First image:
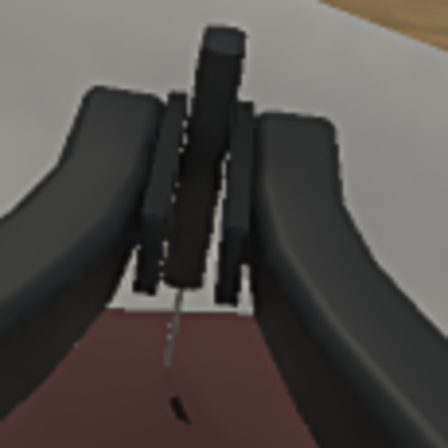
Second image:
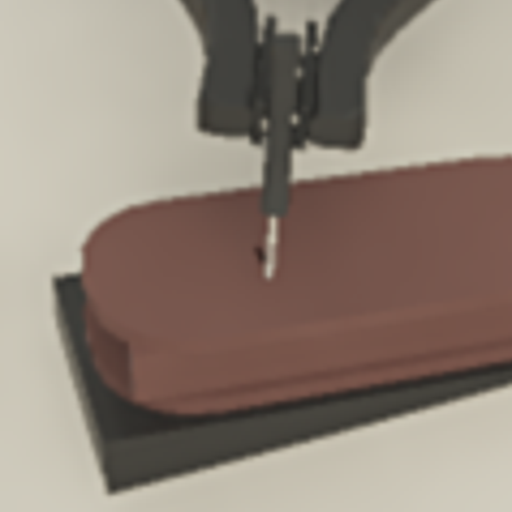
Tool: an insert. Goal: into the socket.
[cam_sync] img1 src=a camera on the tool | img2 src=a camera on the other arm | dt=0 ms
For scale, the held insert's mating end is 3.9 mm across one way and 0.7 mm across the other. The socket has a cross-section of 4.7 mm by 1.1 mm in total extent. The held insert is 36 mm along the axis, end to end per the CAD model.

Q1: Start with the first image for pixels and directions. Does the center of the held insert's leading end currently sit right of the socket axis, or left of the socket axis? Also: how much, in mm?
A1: 2.0 mm left
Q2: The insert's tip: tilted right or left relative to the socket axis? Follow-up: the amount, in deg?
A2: 2° right
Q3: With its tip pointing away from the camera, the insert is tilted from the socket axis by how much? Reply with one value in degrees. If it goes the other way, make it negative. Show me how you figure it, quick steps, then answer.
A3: If it were straight, the insert would be seen about 57° from end-on
It's seen about 52° from end-on
Its back end leans 57 - 52 = 5° closer to the camera, so its tip points farther from the camera
Answer: 5
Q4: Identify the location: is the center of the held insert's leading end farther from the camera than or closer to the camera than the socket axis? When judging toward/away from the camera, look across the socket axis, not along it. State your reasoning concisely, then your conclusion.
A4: The first image: tip at (168, 355), socket at (178, 409)
The second image: tip at (269, 271), socket at (260, 254)
Let g be the gap along the axis, d the offset away from the first image's camera, and s the offset to the right in the first image
s ≈ -2.0 mm
In the first image it looks 5.1 mm out along the axis: 0.82 g + 0.58 d + 0.01 s = 5.1
In the second image it looks -2.5 mm out along the axis: 0.82 g - 0.57 d + 0.06 s = -2.5
Solving: g = 1.6 mm, d = 6.5 mm
Answer: farther
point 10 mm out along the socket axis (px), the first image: (198, 325)
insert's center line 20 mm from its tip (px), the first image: (198, 189)
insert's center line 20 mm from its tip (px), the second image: (279, 145)
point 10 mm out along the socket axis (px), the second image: (261, 196)
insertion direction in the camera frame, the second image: [-0.09, 0.83, 0.54]
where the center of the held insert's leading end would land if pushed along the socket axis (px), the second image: (269, 281)
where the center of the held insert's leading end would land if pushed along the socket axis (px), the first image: (165, 368)
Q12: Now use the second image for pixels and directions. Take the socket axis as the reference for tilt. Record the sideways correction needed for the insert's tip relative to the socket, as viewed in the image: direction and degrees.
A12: Right, 3°
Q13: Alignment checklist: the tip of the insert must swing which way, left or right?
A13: right
